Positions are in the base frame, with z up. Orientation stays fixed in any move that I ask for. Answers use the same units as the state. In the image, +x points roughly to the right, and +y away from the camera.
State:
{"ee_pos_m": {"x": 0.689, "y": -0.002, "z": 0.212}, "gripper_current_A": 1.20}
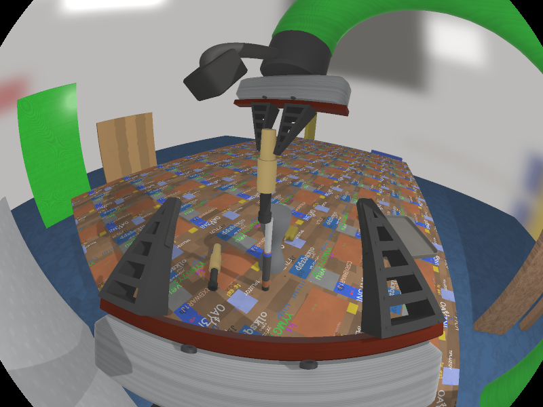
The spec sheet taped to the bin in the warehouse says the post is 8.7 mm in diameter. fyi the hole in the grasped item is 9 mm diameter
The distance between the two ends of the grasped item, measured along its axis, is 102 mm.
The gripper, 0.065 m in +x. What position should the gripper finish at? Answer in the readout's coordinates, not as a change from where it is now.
{"x": 0.754, "y": -0.002, "z": 0.212}
